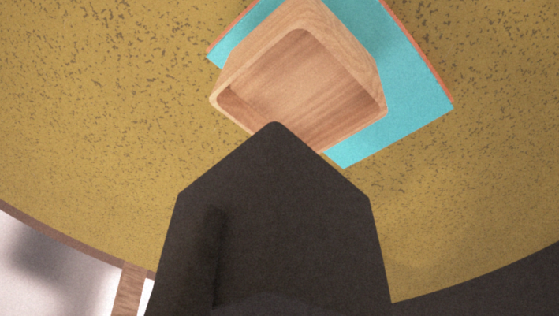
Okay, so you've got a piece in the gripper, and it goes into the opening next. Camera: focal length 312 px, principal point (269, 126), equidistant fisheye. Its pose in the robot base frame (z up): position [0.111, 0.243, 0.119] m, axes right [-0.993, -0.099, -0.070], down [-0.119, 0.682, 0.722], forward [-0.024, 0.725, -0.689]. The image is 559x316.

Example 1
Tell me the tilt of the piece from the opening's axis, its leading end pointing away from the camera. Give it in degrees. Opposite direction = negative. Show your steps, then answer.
If it were straight, the piece would be seen about 57° from end-on
It's seen about 51° from end-on
Its tail end leans 57 - 51 = 6° towards the camera, so its leading end points away from the camera
=> +6

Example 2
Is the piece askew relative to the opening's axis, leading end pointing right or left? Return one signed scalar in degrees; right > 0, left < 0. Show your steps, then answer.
Leading end at (273, 200)
30 mm back along its center line: (270, 307)
If it were straight, that would be at (256, 309)
The difference has a component of 13.8 px right
At about 4.69 px/mm, that's 13.8 / 4.69 = 2.9 mm
Its tail end leans asin(2.9 / 30) = 6° that way, so its leading end points left
=> -6

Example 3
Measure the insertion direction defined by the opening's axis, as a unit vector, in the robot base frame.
[-0.07, 0.05, -1.00]

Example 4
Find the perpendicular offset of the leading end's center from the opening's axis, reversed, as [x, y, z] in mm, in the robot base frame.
[-3.5, -3.7, 0.0]

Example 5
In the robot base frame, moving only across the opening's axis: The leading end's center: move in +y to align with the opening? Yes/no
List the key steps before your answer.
Move right ≈ 3.7 mm, along [-1.00, -0.06, 0.06]
Move away from the camera ≈ -3.5 mm, along [-0.06, 1.00, 0.05]
y: 3.7 × -0.06 + -3.5 × 1.0 = -3.7 mm
=> no

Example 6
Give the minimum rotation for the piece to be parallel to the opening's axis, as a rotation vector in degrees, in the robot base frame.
[-6, 5, 1]

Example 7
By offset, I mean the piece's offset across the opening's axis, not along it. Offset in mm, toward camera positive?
-3.5 mm

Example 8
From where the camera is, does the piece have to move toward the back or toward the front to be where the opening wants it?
front

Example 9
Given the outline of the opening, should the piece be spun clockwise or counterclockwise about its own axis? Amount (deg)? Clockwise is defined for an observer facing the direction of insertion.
counterclockwise, 1°

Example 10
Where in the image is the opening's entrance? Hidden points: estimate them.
(297, 105)

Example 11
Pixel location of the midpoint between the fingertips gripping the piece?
(276, 262)

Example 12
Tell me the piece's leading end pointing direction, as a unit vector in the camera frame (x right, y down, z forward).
[0.03, -0.61, 0.79]

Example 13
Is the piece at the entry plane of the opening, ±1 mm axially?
no

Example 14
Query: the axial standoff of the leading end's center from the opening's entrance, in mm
36.3 mm

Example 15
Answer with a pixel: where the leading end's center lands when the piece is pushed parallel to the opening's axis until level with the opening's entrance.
(286, 112)
